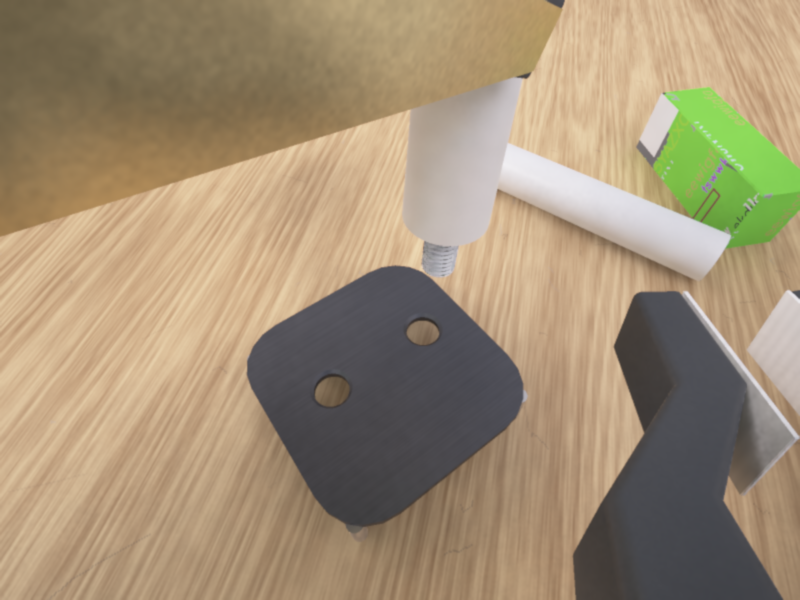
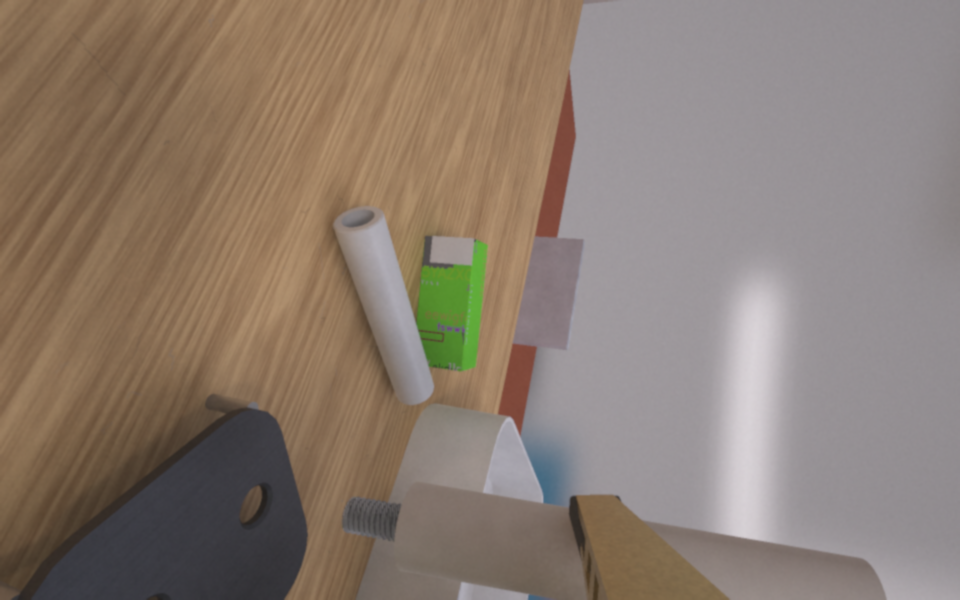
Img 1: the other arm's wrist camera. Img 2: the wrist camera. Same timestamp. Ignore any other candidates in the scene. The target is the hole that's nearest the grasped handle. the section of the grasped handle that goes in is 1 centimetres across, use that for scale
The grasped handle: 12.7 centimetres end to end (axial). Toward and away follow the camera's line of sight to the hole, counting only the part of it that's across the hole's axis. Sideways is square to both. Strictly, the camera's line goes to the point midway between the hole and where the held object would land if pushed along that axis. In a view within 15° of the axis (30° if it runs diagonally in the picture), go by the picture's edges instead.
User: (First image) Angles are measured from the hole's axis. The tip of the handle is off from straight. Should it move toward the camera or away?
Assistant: away

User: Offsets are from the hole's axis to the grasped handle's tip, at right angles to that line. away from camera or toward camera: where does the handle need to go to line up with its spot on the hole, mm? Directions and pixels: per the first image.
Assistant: toward camera, 3.9 mm

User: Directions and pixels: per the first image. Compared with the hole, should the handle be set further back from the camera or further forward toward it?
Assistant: Further forward

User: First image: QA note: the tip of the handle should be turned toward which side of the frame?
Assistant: Right

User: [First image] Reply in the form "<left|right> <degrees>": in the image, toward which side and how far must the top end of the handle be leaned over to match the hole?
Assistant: left 3

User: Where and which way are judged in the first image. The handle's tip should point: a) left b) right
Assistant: b

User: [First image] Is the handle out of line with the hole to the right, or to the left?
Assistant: right

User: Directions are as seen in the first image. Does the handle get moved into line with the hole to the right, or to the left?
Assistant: left
